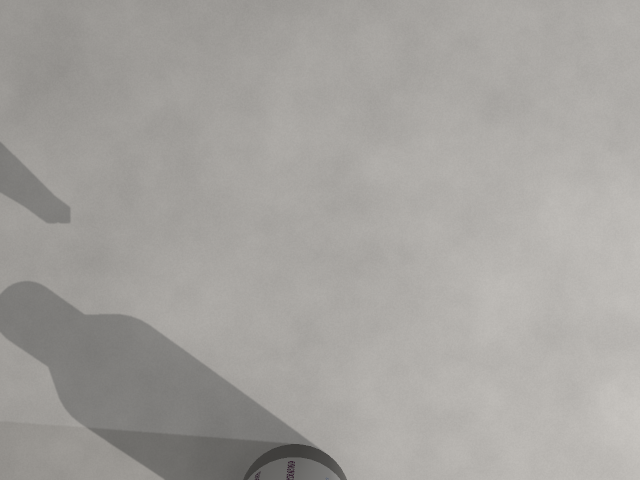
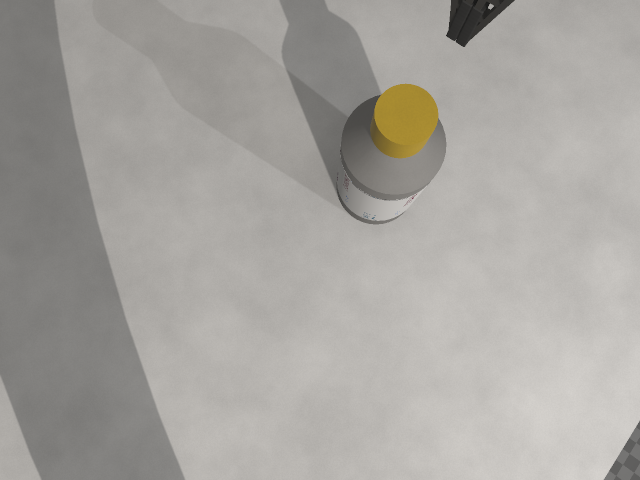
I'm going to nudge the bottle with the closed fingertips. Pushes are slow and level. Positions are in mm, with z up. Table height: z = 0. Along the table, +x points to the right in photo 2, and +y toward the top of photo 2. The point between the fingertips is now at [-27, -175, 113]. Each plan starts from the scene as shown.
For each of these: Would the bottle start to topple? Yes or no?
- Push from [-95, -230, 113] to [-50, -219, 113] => Yes
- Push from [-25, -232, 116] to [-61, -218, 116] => Yes
